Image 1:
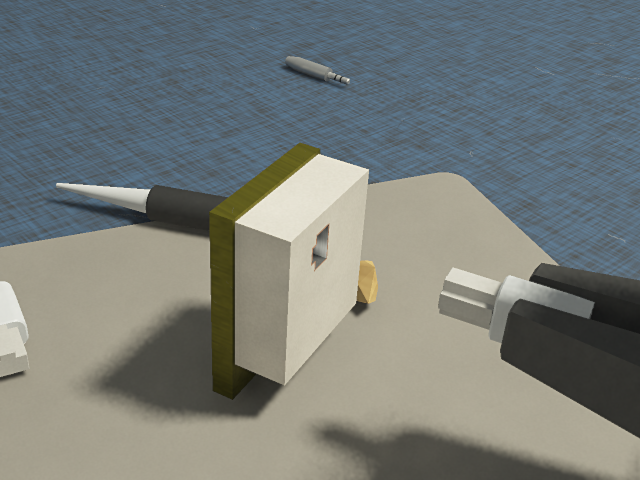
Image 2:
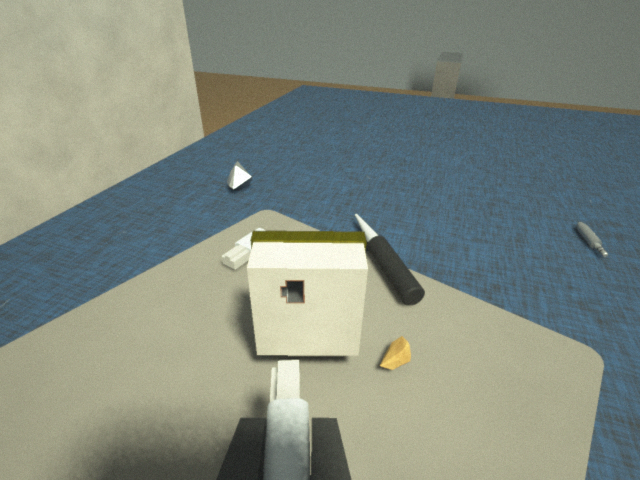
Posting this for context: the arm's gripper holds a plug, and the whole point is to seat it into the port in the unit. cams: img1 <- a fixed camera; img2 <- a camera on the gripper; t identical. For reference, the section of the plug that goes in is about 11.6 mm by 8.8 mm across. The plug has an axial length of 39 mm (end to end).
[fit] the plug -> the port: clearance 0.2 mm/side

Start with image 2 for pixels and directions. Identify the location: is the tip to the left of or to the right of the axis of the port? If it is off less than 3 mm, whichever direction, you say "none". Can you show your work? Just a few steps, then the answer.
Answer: Tip at [289, 371], port at [295, 291]
Gap along the axis ≈ 38.8 mm
Pushed straight in, it lands at [295, 291]
Its miss has a component of 0.1 px right
Scale that way ≈ 2.42 px/mm
Offset = 0.1 / 2.42 = 0.0 mm
Answer: none
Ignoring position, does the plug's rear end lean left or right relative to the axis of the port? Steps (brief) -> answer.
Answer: Tip at [289, 371]
30 mm back along its center line: [287, 469]
If it were straight, that would be at [281, 469]
The difference has a component of 6.1 px right
At about 3.85 px/mm, that's 6.1 / 3.85 = 1.6 mm
Its rear end leans asin(1.6 / 30) = 3° that way, so its tip points left
Answer: Right
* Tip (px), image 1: [445, 290]
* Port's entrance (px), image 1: [321, 247]
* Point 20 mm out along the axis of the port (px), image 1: [383, 268]
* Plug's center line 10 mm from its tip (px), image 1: [479, 301]
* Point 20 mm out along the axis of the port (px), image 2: [292, 328]
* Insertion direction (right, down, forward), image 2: [0.00, -0.56, 0.83]
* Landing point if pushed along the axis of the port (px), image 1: [321, 246]
